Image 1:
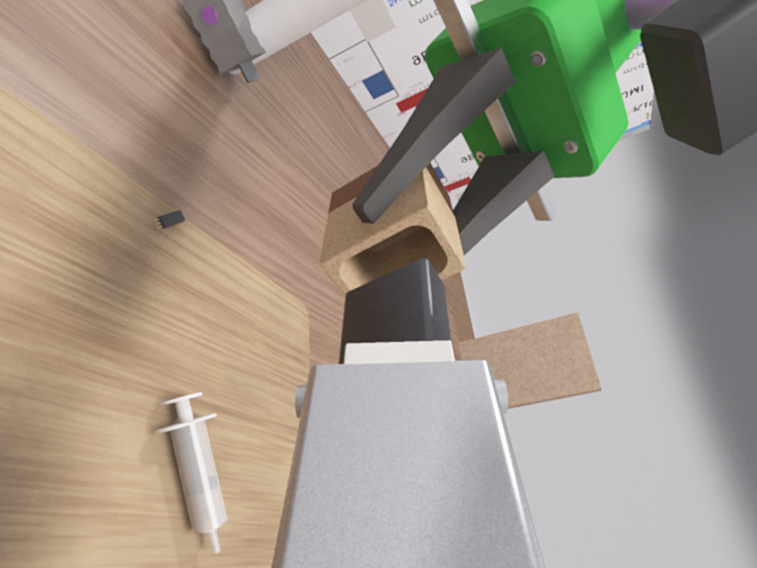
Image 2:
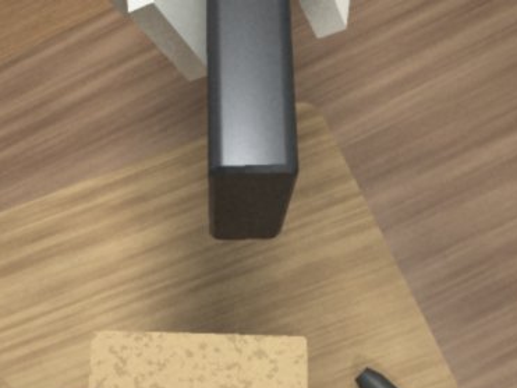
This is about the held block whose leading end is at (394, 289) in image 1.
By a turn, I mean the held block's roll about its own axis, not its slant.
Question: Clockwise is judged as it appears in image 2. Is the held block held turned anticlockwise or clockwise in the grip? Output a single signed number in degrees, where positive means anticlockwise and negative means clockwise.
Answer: -27
